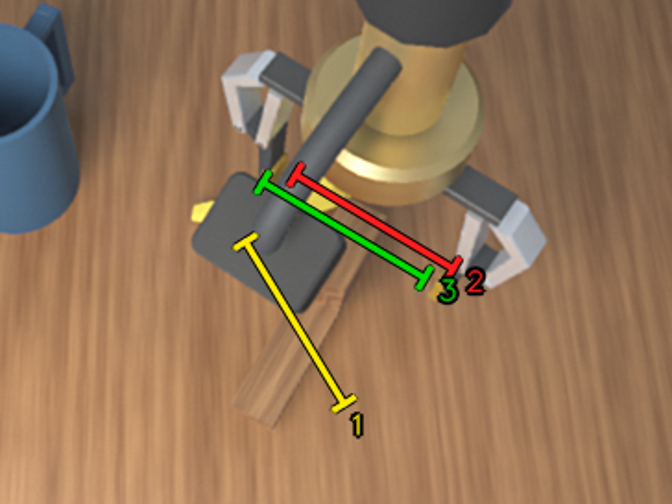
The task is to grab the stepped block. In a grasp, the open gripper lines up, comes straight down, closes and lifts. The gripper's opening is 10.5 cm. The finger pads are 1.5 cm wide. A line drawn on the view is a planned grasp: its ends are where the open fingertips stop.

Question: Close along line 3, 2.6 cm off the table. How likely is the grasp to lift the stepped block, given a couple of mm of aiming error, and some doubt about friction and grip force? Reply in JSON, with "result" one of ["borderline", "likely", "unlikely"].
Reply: {"result": "likely"}
